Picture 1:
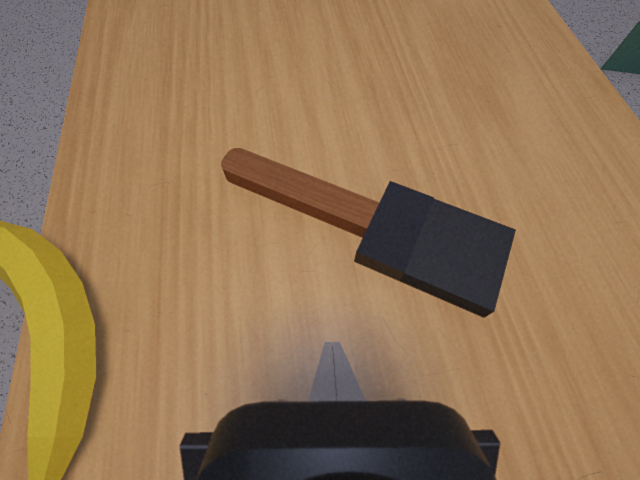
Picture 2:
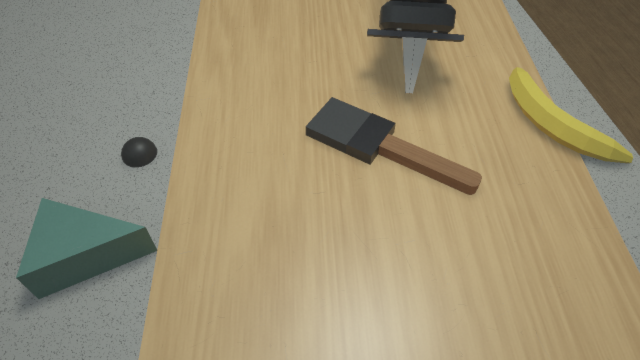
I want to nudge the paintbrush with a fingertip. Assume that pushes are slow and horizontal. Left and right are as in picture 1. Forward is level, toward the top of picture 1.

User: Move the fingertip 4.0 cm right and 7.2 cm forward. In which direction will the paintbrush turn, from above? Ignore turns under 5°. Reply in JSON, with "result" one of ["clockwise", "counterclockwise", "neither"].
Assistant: {"result": "counterclockwise"}

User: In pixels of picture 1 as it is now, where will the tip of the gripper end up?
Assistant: [402, 214]

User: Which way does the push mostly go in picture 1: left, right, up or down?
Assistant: up
